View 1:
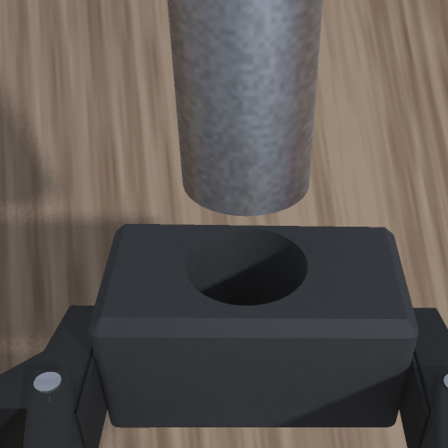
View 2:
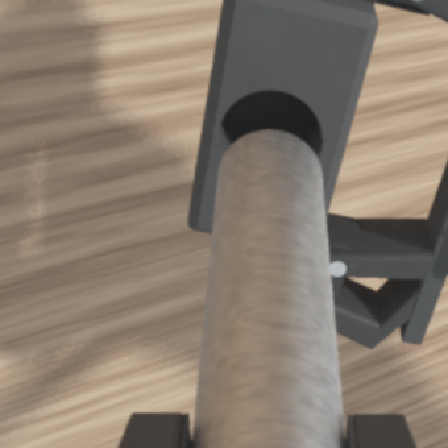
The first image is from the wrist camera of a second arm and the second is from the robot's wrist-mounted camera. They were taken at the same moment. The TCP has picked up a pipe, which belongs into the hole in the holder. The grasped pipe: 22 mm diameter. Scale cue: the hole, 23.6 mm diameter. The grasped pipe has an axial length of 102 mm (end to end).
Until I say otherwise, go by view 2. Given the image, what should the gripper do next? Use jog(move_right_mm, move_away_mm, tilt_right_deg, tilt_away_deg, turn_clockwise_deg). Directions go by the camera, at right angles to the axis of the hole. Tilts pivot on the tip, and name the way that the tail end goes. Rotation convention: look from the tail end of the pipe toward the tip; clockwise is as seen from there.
jog(0.0, 0.0, 0, 0, 0)
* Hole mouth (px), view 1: x=246, y=264
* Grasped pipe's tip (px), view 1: x=246, y=179
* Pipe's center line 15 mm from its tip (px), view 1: x=246, y=96
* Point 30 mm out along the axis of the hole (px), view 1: x=246, y=119
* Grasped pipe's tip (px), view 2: x=270, y=179
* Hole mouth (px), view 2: x=270, y=141
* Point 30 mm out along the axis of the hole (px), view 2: x=270, y=205
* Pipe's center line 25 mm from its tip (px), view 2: x=269, y=240
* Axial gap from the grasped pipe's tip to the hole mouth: 18.8 mm
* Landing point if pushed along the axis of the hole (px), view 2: x=270, y=141
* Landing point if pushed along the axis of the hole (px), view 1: x=246, y=264
